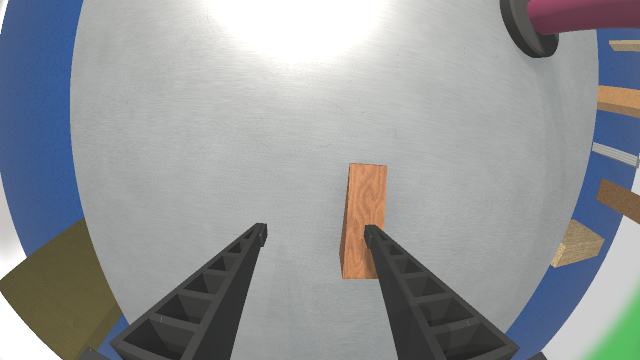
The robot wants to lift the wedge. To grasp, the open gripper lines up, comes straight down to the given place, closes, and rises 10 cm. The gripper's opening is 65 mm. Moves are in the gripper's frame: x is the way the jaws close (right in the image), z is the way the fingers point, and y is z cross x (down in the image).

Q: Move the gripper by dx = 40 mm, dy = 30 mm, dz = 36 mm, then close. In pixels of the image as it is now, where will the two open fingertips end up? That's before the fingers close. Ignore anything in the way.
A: [324, 239] and [397, 238]

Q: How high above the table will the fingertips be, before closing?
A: 23 mm

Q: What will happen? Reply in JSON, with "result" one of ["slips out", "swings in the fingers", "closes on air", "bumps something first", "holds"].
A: {"result": "holds"}

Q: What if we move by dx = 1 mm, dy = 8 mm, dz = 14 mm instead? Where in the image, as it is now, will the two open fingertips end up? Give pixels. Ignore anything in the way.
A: [273, 229] and [361, 230]

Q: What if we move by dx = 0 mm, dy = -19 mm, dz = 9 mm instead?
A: [268, 198] and [364, 199]
